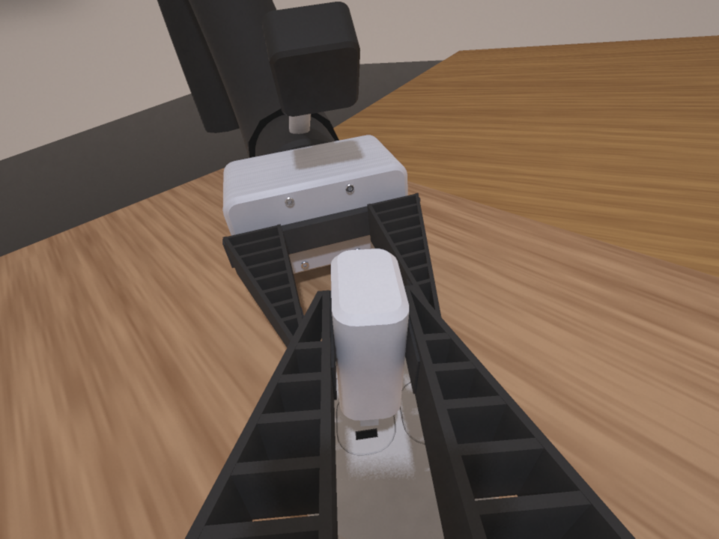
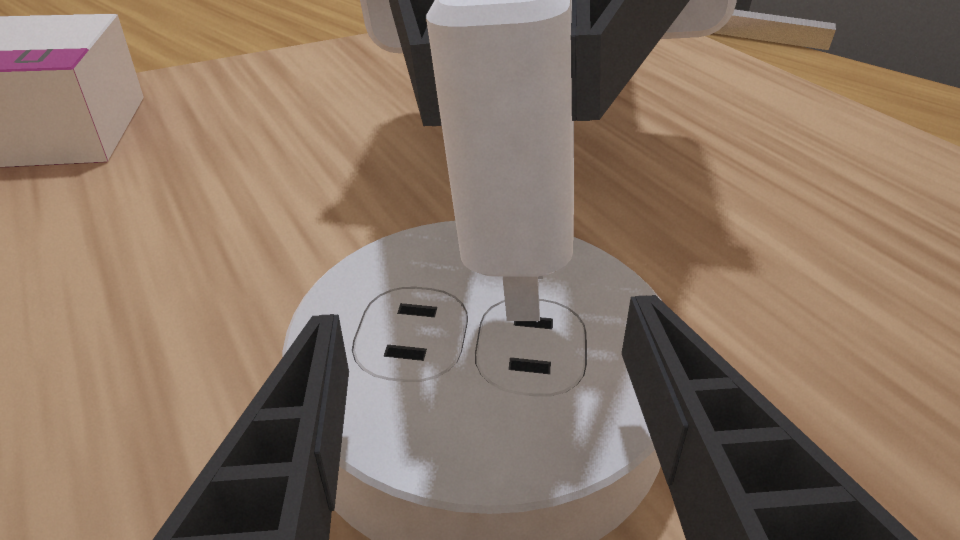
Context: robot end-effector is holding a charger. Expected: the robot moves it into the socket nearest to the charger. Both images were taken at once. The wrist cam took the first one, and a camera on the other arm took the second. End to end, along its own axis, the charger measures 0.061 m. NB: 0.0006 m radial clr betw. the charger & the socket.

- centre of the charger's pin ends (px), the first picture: (367, 408)
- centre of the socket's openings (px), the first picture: (365, 418)
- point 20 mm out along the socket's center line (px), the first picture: (357, 387)
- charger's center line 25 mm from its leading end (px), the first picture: (367, 364)
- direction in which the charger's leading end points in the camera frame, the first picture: [0.01, 0.79, 0.61]
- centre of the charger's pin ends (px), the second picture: (525, 298)
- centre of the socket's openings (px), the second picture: (531, 343)
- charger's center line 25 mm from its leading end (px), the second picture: (517, 190)
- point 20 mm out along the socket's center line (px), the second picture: (539, 267)
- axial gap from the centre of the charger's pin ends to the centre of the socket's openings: 10.1 mm
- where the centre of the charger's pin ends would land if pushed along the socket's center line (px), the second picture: (522, 334)
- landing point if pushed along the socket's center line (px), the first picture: (370, 422)
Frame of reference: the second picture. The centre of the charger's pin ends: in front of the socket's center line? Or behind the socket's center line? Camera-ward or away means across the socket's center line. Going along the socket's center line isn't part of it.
behind
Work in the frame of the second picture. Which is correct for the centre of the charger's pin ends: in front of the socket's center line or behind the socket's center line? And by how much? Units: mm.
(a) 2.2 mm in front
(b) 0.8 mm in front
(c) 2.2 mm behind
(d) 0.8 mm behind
c
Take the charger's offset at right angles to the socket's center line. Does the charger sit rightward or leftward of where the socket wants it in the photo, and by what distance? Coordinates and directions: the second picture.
Leftward, 2.1 mm
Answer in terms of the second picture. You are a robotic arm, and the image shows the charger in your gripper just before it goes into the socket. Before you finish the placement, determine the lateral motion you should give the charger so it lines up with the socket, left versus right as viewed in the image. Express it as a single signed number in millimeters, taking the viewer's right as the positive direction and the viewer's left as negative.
+2.1 mm
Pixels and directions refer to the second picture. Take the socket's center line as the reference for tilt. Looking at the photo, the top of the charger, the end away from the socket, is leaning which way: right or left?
left
